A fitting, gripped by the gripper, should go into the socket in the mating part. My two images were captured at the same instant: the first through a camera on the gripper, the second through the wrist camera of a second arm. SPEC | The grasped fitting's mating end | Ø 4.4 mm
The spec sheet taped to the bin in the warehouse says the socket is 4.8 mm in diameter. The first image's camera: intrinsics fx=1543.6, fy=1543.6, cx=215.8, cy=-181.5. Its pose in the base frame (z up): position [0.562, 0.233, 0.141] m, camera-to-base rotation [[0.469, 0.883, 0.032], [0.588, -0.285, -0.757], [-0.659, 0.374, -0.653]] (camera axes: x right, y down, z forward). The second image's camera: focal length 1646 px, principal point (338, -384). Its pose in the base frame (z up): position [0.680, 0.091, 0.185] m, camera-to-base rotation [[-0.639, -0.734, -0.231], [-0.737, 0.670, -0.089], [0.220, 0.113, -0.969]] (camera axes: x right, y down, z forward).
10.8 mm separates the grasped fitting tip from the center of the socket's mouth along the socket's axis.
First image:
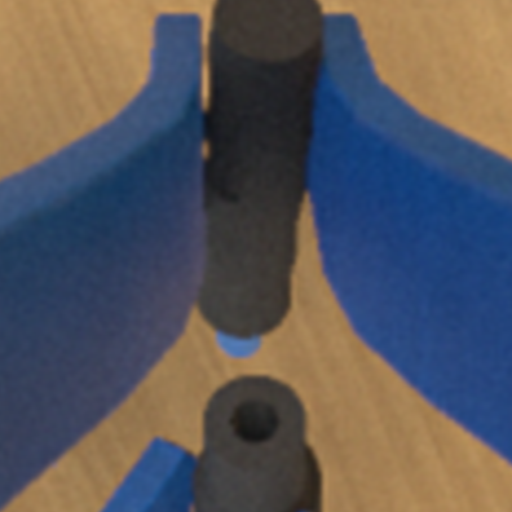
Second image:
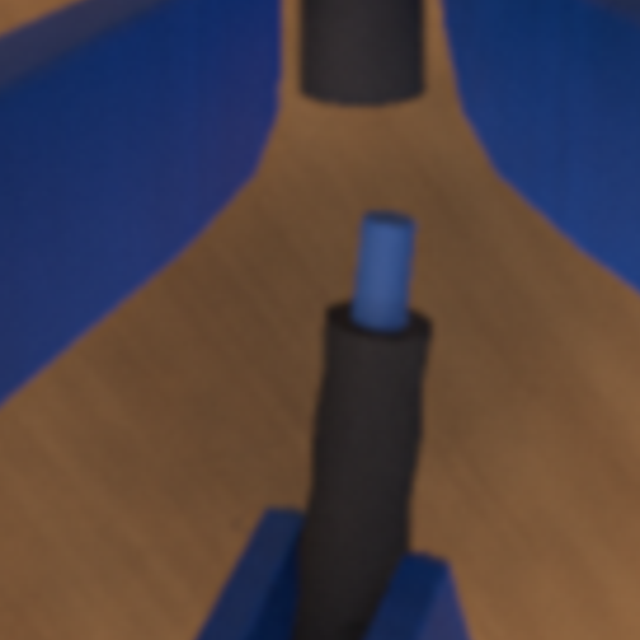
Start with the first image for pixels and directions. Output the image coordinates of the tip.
(239, 336)

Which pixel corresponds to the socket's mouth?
(254, 421)

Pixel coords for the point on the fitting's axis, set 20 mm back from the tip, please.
(249, 222)

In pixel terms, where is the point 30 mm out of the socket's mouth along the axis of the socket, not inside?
(247, 227)

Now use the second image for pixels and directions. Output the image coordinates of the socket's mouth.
(362, 89)

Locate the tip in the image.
(389, 217)

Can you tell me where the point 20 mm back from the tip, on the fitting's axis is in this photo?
(363, 470)

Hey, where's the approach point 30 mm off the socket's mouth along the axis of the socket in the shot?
(365, 462)

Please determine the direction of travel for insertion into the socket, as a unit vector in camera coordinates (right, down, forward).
[-0.01, -1.00, 0.01]

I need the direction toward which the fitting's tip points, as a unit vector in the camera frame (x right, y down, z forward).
[0.11, -0.99, 0.07]

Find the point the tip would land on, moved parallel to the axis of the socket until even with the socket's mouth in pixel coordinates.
(388, 84)

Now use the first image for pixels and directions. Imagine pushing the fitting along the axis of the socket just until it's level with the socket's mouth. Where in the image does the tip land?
(242, 401)

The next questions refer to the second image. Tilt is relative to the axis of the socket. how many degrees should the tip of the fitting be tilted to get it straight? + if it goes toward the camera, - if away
+4°

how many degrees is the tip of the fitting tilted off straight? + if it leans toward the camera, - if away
-4°

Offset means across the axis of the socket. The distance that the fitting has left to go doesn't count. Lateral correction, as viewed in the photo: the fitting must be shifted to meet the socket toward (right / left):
Left

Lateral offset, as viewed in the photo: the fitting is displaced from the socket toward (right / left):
Right

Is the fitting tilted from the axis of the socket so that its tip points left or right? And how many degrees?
6° right

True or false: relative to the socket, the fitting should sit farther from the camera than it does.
False

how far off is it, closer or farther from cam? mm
farther, 1.4 mm

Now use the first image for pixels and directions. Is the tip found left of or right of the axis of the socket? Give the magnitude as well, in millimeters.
1.1 mm left

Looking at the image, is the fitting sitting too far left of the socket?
Yes
